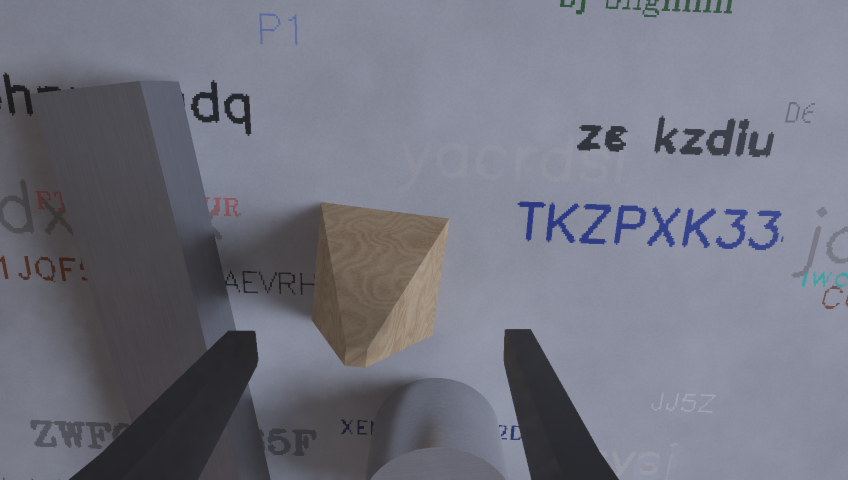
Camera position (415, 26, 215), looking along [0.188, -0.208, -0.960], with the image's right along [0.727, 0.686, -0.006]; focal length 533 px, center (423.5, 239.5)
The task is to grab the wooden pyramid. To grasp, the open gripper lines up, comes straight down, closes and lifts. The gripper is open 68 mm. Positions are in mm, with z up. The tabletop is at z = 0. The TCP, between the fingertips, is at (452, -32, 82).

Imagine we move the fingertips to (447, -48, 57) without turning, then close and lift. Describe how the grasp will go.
It's held firmly, and lifts cleanly.

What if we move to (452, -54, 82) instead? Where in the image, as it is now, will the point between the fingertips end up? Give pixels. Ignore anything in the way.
(329, 395)

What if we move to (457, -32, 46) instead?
(398, 303)

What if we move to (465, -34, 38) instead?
(413, 311)

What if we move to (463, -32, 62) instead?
(410, 335)

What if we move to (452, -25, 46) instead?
(403, 280)

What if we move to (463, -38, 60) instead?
(399, 344)

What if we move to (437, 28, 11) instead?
(474, 124)
